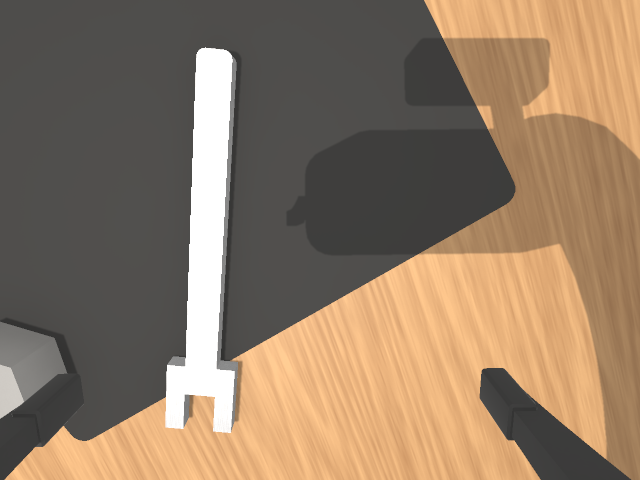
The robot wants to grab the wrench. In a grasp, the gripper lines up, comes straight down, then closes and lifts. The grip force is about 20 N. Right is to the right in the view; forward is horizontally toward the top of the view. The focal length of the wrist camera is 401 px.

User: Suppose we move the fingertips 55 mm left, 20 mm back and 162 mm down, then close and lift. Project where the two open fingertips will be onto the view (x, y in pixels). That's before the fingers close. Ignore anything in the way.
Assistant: [144, 278] and [297, 276]

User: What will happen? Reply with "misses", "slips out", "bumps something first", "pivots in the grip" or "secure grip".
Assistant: secure grip
